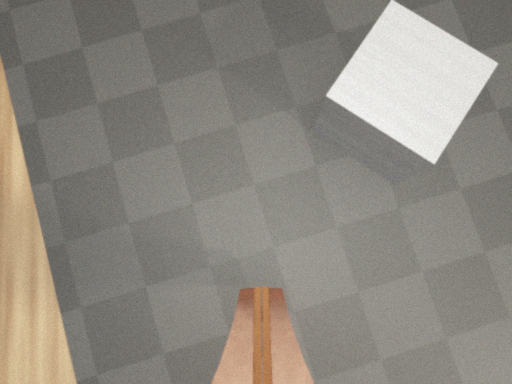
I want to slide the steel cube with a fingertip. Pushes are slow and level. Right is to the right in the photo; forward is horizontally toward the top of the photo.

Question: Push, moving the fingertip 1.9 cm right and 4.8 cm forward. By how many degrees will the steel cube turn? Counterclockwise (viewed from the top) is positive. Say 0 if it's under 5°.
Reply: -18

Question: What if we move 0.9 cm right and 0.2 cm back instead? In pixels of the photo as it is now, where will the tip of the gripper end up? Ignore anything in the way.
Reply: (296, 303)

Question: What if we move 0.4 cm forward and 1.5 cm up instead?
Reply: (261, 284)

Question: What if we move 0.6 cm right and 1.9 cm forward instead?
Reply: (284, 220)
